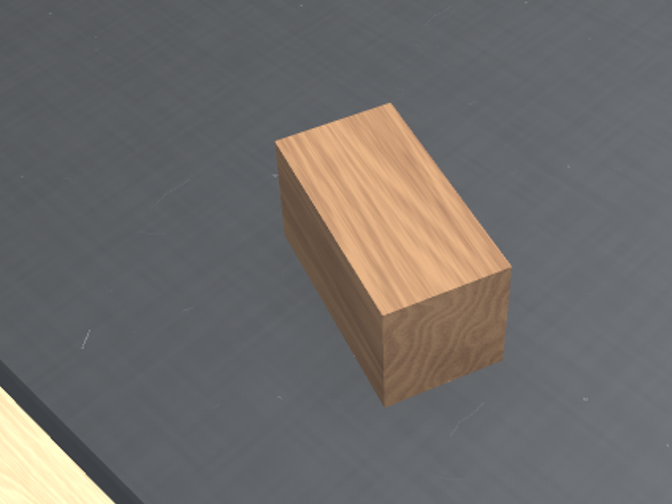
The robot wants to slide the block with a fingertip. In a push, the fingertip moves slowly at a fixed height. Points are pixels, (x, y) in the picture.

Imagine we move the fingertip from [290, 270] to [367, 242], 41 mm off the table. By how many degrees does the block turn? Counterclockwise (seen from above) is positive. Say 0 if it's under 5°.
0
